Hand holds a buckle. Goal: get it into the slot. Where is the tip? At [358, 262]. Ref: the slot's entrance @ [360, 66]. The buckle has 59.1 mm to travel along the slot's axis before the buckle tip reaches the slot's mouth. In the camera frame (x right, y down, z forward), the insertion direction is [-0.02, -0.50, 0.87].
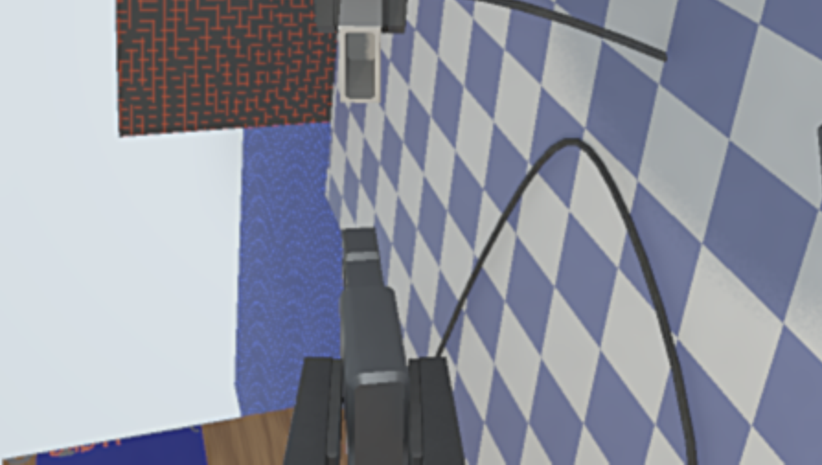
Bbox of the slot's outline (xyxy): [344, 31, 375, 99]
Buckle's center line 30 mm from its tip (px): [373, 388]
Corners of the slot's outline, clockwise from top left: [344, 31], [375, 32], [375, 99], [345, 98]
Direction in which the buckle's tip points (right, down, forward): [-0.12, -0.43, 0.89]
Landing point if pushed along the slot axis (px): [364, 86]
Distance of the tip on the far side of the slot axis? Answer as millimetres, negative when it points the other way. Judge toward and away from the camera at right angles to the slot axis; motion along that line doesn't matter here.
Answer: 6
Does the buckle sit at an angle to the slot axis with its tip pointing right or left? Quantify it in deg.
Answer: Left, 6°
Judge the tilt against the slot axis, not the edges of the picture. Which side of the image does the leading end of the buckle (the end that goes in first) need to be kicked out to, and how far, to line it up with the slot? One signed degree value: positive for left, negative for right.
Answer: -6°
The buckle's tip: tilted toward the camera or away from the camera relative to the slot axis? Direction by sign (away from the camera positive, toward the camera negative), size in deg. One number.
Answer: 5
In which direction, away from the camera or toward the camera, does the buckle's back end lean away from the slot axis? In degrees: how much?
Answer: Toward, 5°
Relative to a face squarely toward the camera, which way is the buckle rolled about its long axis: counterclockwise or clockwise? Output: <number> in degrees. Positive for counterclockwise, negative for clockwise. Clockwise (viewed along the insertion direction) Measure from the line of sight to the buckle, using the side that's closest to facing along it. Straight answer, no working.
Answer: -5
